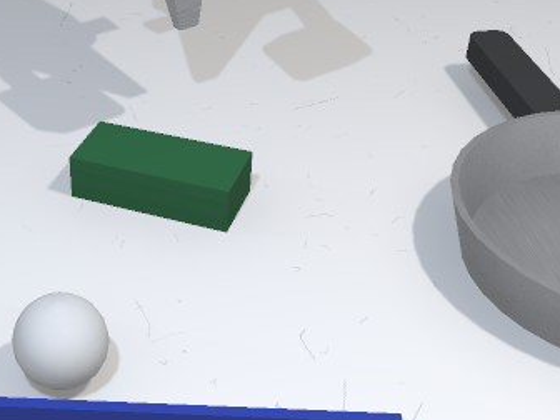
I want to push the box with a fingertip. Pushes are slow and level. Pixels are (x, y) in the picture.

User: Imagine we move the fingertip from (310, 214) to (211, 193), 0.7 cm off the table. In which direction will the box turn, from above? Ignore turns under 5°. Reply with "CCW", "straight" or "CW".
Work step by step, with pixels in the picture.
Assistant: In the picture, it goes mostly left.
The center of mass is at (160, 174). Projected to the push's height, it's at (160, 182).
The push's line passes through the center of mass.
Pushing left, through the center of mass, slides it with almost no turn.
Answer: straight
